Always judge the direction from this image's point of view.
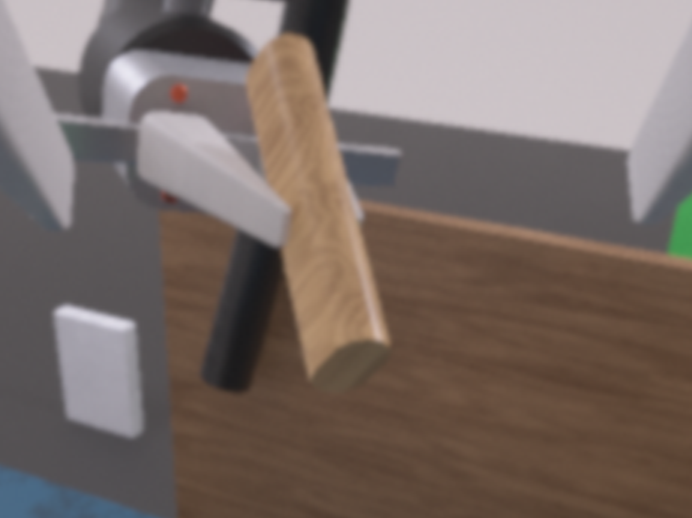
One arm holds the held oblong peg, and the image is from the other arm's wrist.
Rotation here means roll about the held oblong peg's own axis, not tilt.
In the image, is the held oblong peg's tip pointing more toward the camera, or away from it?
Toward
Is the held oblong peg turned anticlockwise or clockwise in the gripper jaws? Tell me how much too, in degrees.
14° clockwise
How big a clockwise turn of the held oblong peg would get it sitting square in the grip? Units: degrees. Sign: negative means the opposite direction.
-14
